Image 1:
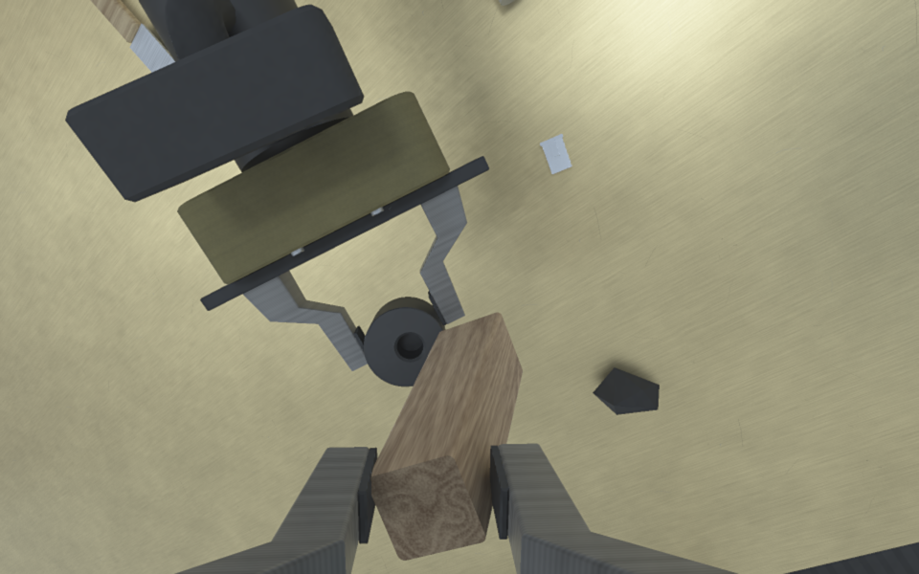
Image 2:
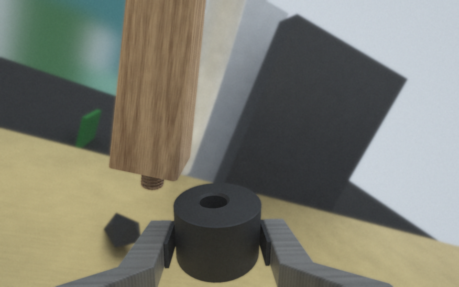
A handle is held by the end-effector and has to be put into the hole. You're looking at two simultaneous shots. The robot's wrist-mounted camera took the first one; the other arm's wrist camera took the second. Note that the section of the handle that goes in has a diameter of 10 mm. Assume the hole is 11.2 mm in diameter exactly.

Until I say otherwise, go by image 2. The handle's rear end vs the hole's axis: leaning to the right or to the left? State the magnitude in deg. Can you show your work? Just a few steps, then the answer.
Tip at (152,184)
50 mm back along its center line: (163,70)
If it were straight, that would be at (142,68)
The difference has a component of 22.3 px to the right
At about 2.71 px/mm, that's 22.3 / 2.71 = 8.2 mm
Its rear end leans asin(8.2 / 50) = 9° that way, so its tip points to the left
=> 9° right

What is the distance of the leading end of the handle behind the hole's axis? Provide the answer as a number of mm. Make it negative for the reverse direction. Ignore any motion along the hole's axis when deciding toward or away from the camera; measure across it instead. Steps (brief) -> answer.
Image 2: tip at (152,184), hole at (213,199)
Image 1: tip at (483,344), hole at (409,347)
Let g be the gap along the axis, d the offset away from image 2's camera, and s the offset to the right in image 2
s ≈ -25.2 mm
In image 2 it looks 7.3 mm out along the axis: 0.88 g + 0.47 d + 0.07 s = 7.3
In image 1 it looks 30.1 mm across the axis (right is positive): 0.72 d - 0.69 s = 30.1
Solving: g = 0.9 mm, d = 17.7 mm
=> 17.7

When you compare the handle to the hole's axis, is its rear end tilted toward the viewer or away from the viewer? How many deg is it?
8° toward

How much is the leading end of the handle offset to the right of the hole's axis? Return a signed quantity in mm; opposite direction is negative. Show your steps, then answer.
Tip at (152,184), hole at (213,199)
Gap along the axis ≈ 1.1 mm
Pushed straight in, it lands at (152,186)
Its miss has a component of 60.4 px to the left
Scale that way ≈ 2.39 px/mm
Offset = 60.4 / 2.39 = 25.3 mm
=> -25.3
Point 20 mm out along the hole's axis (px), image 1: (407,364)
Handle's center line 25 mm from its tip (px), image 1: (476,364)
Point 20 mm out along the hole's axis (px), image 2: (213,152)
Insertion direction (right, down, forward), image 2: [-0.01, 0.97, 0.24]
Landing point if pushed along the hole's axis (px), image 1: (483,343)

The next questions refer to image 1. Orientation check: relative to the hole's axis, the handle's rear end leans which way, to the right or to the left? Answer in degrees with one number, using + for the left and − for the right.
12
